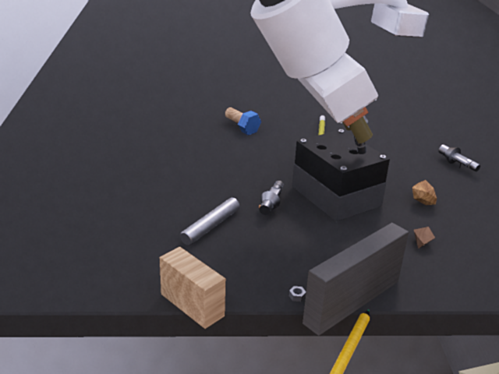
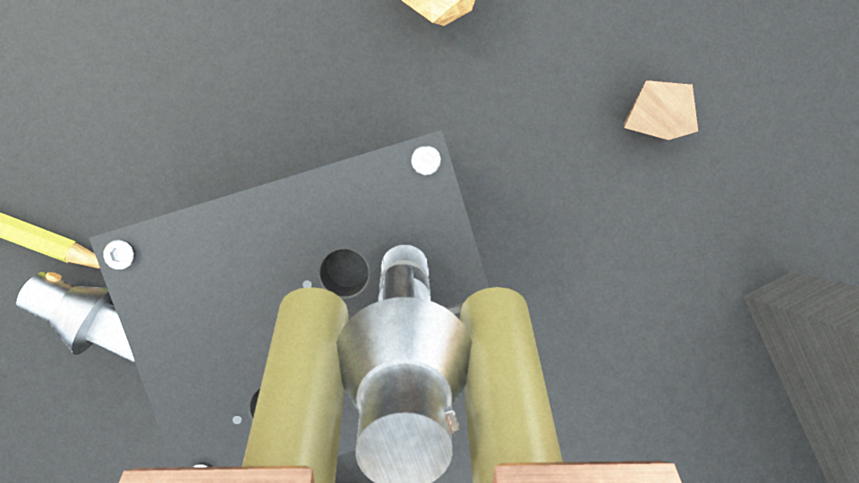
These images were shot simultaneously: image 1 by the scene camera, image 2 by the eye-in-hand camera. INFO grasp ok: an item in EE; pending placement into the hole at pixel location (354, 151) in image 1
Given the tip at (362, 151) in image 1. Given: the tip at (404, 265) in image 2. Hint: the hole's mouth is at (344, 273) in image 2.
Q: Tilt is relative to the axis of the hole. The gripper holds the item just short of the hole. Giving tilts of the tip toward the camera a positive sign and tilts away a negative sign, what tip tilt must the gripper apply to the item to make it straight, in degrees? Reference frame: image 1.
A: +7°
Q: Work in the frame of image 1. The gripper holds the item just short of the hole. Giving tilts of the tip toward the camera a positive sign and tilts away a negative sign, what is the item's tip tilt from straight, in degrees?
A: -7°
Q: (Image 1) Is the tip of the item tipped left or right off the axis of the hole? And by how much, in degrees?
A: right, 15 degrees
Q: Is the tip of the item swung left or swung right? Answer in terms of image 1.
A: It's swung right.
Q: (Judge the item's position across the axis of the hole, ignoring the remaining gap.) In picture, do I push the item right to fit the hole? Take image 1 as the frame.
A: No
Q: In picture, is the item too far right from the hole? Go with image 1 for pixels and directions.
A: Yes
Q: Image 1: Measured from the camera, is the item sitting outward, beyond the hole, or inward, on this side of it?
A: Inward
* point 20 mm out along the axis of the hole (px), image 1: (356, 135)
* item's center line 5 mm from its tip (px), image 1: (361, 148)
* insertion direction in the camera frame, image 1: [-0.04, 0.86, 0.52]
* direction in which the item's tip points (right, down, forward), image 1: [0.24, 0.80, 0.55]
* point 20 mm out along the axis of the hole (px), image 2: (335, 288)
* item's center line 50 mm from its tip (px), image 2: (404, 412)
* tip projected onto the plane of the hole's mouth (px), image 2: (404, 261)
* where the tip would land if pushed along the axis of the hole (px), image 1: (361, 157)
